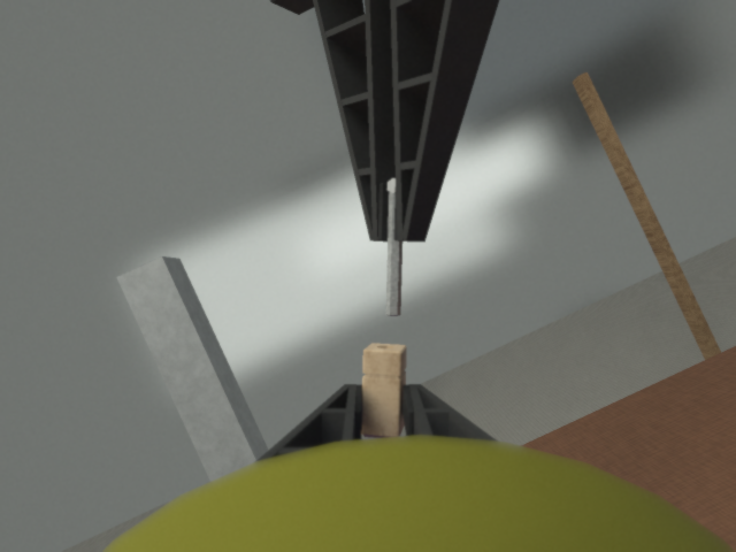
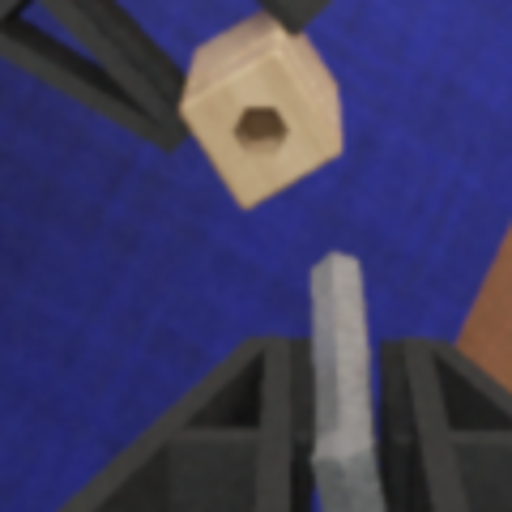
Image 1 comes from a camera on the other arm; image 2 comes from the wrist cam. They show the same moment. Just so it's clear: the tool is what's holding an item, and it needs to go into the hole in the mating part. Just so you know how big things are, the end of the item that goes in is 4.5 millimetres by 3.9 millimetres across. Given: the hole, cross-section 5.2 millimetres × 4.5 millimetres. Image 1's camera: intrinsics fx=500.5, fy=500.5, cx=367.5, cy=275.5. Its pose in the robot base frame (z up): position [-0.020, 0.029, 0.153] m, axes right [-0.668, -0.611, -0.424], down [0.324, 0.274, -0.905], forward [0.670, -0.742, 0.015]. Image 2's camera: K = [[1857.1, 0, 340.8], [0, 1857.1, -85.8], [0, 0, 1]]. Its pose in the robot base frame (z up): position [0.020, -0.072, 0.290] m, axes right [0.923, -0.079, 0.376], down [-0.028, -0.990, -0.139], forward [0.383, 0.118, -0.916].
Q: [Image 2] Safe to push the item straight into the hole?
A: No. Twist the item 20 degrees counterclockwise, as seen from its back end. Move the item 7 mm left and 11 mm towards the camera. Then push it straight in.
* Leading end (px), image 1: x=393, y=315
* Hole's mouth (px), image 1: x=385, y=347
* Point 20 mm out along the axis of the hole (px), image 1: x=387, y=274
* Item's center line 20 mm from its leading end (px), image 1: x=395, y=248
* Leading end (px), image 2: x=337, y=276
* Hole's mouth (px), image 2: x=261, y=131
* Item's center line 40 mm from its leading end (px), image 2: x=348, y=488
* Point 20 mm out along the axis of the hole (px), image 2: x=255, y=198
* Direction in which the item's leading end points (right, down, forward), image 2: [-0.02, -0.15, 0.99]
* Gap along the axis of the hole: 7 mm
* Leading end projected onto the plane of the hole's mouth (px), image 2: x=335, y=247
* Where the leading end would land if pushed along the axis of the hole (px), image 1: x=392, y=340
